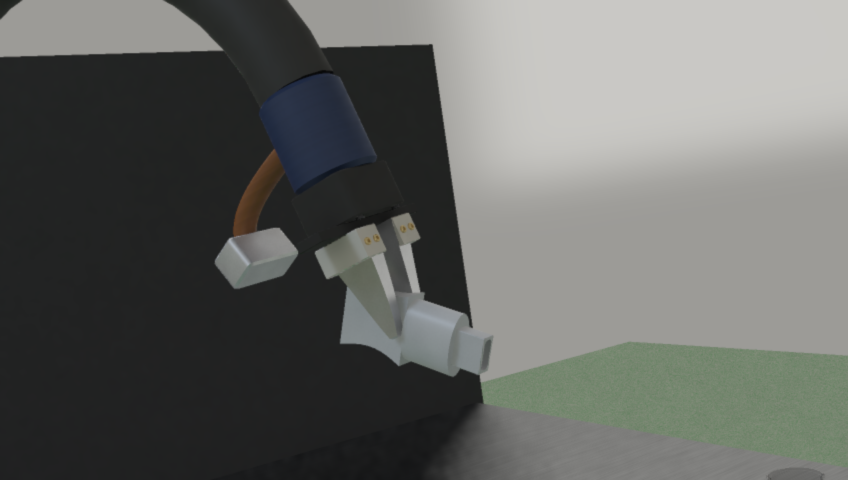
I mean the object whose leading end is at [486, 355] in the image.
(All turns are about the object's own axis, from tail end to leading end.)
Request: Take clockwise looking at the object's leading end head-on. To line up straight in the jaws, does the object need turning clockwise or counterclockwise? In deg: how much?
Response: counterclockwise, 5°
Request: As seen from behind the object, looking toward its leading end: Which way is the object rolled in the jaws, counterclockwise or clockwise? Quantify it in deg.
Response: counterclockwise, 5°
